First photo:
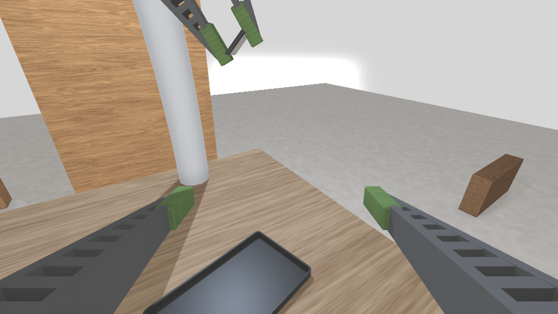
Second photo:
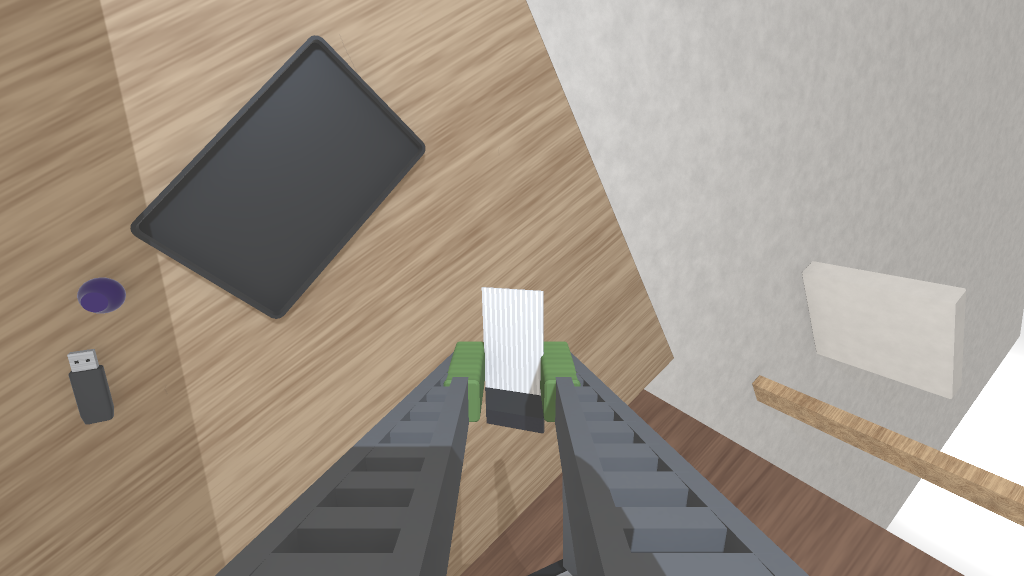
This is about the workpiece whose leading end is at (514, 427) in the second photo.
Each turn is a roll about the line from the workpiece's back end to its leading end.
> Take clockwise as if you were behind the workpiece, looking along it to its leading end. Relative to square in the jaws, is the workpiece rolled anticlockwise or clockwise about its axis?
Clockwise
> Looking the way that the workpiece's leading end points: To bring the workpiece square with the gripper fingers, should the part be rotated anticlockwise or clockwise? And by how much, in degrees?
21° anticlockwise
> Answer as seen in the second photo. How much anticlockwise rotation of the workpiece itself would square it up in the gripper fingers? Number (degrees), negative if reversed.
21
